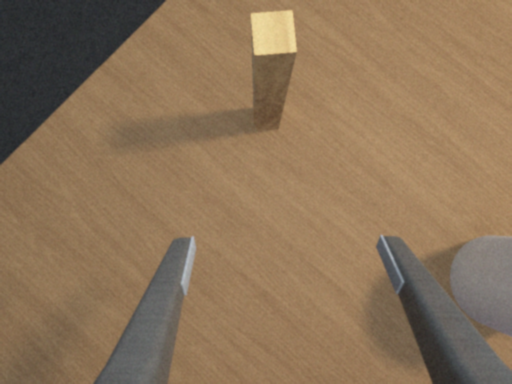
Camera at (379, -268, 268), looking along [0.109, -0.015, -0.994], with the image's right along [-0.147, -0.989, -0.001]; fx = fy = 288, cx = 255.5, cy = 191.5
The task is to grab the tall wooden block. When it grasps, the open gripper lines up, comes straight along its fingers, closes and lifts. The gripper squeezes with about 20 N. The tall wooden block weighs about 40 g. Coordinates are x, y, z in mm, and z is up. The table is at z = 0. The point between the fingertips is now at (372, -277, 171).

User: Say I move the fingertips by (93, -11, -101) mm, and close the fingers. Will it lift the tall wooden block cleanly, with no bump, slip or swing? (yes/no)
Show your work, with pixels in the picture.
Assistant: Open fingertips: (224, 101) and (309, 101)
Their height above the table: 70 mm
Way in: clear.
The fingers overlap it by 1 mm from their tips.
They meet a corner or a slope.
That's too steep for friction to hold.
Answer: no
